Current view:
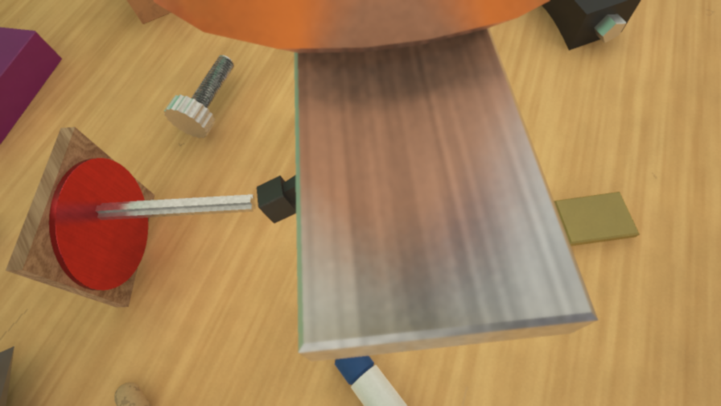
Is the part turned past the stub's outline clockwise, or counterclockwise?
clockwise

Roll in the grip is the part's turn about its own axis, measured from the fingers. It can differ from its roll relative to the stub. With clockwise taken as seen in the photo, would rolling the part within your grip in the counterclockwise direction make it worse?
No

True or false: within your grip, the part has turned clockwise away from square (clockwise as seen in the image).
True

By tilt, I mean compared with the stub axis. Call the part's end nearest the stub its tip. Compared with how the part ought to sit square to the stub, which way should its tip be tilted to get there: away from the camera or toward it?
Toward it

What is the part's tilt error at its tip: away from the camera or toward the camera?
The tip is off by 4° away from the camera.

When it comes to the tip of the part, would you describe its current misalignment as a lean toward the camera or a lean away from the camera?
Away

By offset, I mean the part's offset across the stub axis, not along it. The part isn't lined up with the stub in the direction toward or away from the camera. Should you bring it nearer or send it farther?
Farther

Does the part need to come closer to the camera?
No.

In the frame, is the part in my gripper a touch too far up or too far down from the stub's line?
down

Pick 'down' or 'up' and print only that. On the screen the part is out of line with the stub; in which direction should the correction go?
up

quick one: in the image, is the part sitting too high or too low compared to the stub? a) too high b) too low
b

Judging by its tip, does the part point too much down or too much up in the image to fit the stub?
down
